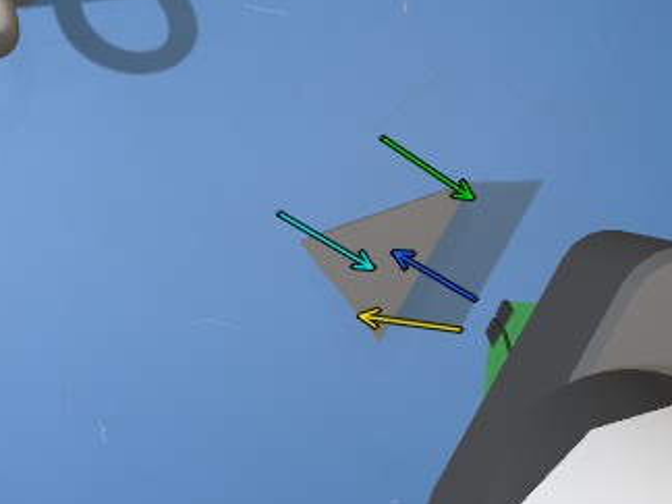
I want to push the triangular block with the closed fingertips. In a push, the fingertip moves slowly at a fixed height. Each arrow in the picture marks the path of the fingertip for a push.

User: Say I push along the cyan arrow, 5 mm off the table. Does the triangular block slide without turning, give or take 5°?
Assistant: No
